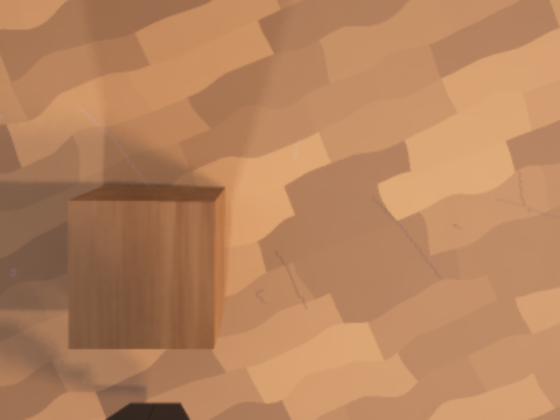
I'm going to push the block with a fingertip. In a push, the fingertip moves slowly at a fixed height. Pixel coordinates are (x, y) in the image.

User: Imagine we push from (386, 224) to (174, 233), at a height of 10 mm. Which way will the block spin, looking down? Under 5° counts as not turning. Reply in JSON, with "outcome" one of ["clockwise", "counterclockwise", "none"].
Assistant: {"outcome": "counterclockwise"}

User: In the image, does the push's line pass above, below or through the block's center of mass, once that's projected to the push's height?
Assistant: Above it

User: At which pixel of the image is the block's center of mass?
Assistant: (153, 261)

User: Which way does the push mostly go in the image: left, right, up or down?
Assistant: left
